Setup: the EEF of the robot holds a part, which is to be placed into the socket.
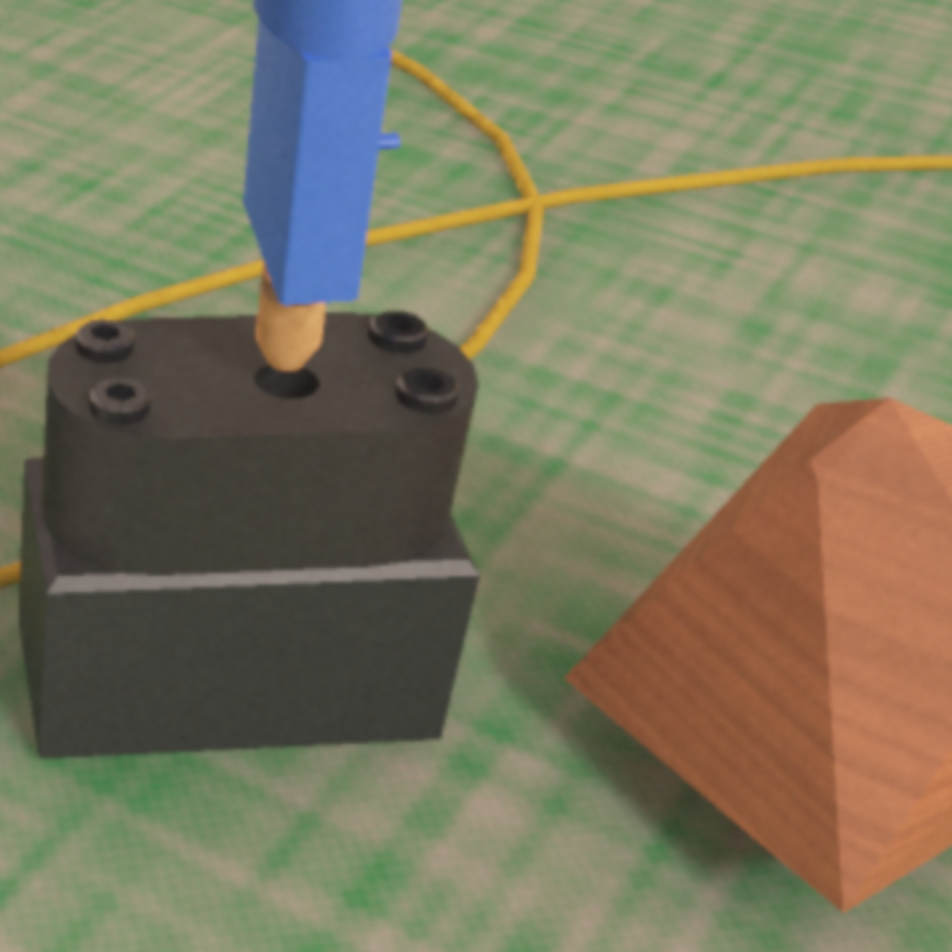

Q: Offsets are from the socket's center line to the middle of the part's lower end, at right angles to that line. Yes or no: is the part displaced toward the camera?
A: Yes

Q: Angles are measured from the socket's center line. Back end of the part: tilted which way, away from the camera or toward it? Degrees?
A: Toward the camera, 4°

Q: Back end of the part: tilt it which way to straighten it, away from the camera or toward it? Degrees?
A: Away from the camera, 4°
